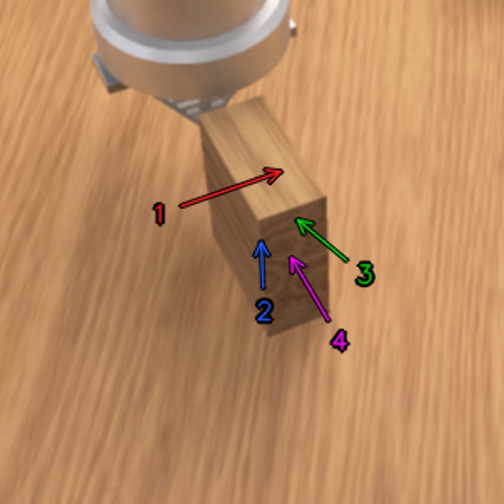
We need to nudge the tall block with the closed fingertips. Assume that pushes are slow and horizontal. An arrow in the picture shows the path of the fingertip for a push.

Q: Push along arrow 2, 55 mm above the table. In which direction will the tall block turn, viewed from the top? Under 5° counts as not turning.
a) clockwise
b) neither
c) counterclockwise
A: b
